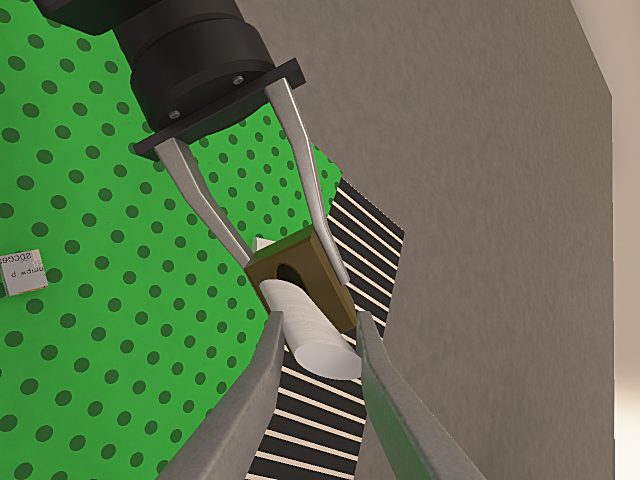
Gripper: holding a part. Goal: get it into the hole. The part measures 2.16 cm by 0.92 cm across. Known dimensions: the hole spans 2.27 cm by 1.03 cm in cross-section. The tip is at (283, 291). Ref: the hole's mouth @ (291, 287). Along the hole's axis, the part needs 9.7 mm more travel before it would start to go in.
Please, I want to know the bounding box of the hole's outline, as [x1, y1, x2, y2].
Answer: [276, 264, 307, 309]
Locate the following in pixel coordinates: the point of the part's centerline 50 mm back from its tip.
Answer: (311, 332)
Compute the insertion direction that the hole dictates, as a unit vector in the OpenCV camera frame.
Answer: [0.02, -0.20, 0.98]
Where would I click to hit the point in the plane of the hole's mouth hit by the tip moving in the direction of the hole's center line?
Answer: (285, 285)
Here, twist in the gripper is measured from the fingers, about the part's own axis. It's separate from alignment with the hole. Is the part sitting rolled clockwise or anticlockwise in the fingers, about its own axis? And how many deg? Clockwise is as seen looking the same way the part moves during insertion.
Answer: clockwise, 21°
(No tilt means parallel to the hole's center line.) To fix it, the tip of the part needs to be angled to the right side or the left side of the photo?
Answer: It needs to be angled to the right side.
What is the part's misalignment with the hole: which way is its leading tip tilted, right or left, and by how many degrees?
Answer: Left, 14 degrees
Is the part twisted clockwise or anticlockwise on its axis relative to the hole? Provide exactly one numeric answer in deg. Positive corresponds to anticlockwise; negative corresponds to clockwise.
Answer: 42
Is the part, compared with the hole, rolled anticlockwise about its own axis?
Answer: yes
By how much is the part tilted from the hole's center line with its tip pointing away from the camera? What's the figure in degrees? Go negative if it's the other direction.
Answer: 7
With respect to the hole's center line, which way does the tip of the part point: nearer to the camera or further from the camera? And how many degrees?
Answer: further, 7°
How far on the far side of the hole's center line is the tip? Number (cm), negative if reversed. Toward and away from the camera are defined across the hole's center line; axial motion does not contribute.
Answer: 0.0
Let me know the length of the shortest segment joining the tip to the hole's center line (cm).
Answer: 0.3 cm
